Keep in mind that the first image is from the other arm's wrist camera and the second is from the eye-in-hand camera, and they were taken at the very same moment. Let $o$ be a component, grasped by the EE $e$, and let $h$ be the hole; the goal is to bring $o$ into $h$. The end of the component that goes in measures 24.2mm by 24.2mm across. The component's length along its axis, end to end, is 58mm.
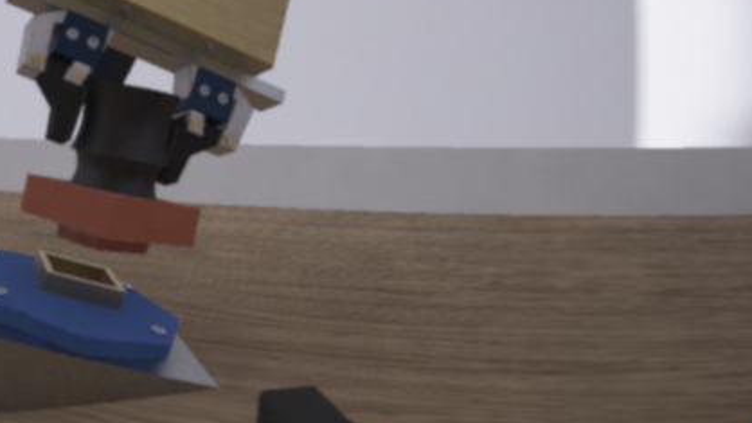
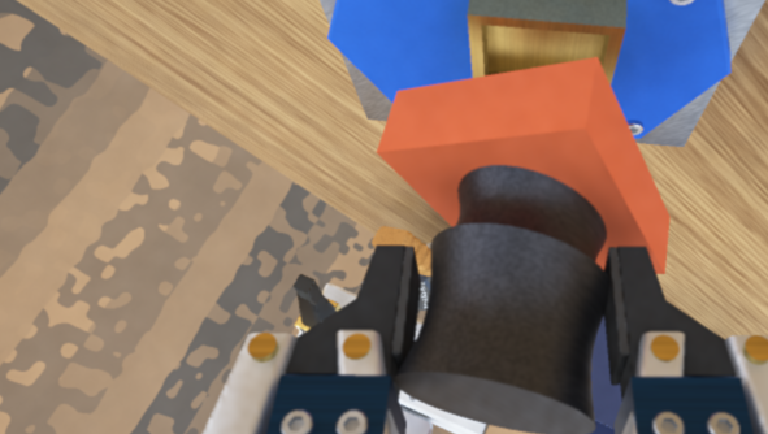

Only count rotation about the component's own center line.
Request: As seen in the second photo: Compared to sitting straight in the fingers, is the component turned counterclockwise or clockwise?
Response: counterclockwise

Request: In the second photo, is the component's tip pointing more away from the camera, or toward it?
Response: away

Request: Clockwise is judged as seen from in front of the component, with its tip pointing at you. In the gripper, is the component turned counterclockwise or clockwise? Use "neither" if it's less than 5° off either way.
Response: clockwise

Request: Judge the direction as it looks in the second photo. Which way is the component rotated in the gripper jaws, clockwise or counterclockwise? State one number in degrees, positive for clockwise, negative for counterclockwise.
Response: -25
